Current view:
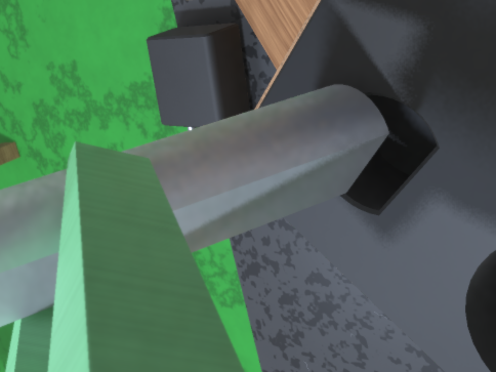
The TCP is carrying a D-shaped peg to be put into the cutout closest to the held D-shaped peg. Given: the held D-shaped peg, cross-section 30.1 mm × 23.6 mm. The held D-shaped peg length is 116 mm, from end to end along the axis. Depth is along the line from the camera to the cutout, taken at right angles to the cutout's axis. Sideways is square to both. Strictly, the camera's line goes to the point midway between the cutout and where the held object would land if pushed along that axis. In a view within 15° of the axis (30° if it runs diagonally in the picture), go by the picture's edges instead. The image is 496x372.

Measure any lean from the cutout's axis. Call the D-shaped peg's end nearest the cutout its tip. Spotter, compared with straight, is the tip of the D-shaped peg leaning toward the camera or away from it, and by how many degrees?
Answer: Toward the camera, 11°
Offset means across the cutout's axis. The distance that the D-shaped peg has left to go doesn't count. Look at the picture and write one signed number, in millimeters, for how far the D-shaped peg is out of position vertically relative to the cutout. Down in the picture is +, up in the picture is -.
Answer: -7.2 mm
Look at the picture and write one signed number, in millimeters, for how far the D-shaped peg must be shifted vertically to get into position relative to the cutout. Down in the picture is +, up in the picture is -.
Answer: +7.2 mm
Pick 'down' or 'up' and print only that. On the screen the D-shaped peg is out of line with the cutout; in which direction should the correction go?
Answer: down
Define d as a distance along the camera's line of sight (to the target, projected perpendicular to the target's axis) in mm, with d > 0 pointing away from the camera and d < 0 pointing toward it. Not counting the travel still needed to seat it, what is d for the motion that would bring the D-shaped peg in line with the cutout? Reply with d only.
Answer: -1.1
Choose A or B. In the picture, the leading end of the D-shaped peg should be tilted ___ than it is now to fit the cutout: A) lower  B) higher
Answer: B
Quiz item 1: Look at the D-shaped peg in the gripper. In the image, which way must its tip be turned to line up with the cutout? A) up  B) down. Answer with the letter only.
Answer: A
